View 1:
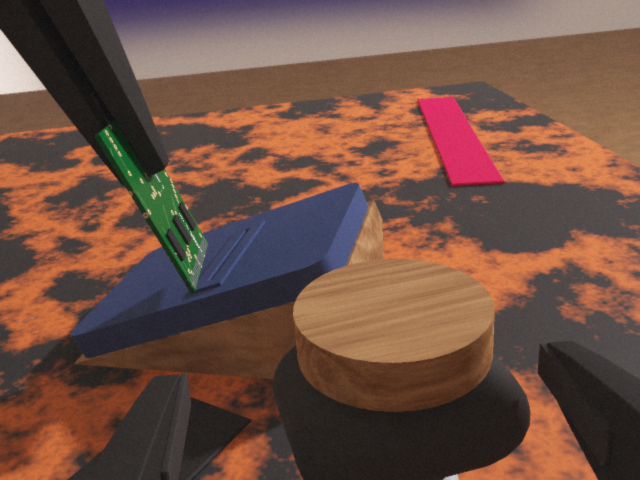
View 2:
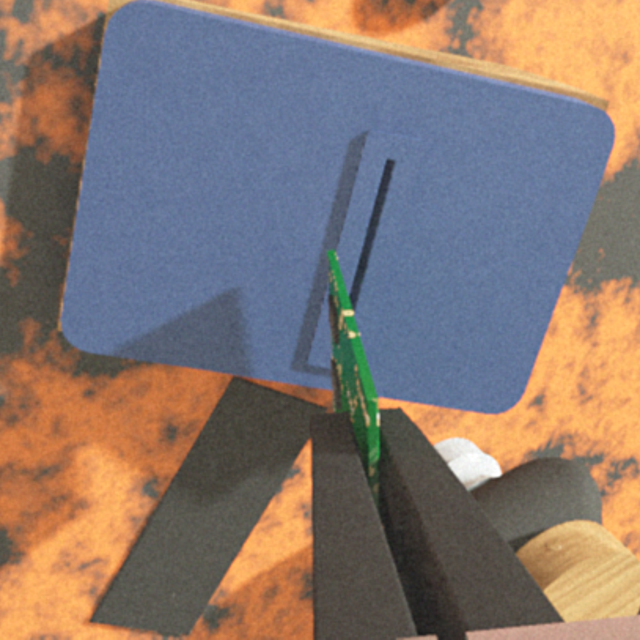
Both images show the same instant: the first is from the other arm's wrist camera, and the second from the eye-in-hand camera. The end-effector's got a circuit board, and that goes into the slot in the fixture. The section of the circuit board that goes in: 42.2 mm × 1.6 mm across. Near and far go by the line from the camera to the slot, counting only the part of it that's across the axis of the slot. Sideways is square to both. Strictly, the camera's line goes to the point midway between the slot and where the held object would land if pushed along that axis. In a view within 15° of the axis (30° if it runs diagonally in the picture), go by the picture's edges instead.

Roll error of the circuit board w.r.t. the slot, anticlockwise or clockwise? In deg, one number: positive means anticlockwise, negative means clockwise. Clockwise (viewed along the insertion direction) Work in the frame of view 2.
16
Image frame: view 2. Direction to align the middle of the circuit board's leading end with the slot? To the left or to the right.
right
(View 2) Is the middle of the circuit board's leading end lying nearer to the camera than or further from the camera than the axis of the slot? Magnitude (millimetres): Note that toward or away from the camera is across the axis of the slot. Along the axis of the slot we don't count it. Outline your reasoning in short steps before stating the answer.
View 2: leading end at (334, 343), slot at (364, 258)
View 1: leading end at (200, 266), slot at (230, 252)
Let g be the gap along the axis, d the offset away from view 2's camera, and s the offset to the right in view 2
s ≈ -12.6 mm
In view 2 it looks 13.0 mm out along the axis: 0.4 g + 0.91 d + 0.08 s = 13.0
In view 1 it looks 0.2 mm out along the axis: 0.96 g - 0.28 d + 0.03 s = 0.2
Solving: g = 4.5 mm, d = 13.4 mm
Final answer: further, 13.4 mm
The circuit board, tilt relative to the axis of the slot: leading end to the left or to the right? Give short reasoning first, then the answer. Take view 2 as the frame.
Leading end at (334, 343)
20 mm back along its center line: (345, 392)
If it were straight, that would be at (350, 390)
The difference has a component of 5.2 px to the left
At about 5.29 px/mm, that's 5.2 / 5.29 = 1.0 mm
Its back end leans asin(1.0 / 20) = 3° that way, so its leading end points to the right
Final answer: right
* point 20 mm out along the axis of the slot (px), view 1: (205, 205)
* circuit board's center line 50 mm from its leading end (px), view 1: (123, 138)
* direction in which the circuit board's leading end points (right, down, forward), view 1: [0.43, 0.83, 0.34]
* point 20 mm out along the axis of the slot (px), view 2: (383, 295)
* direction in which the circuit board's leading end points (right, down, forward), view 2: [-0.07, -0.38, 0.92]
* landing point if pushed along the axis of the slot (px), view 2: (331, 333)
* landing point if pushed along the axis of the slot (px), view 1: (206, 277)
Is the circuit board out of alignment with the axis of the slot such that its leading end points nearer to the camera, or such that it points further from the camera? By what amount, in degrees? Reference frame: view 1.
further, 1°
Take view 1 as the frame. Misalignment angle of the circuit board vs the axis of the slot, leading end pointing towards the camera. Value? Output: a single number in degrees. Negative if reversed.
-1
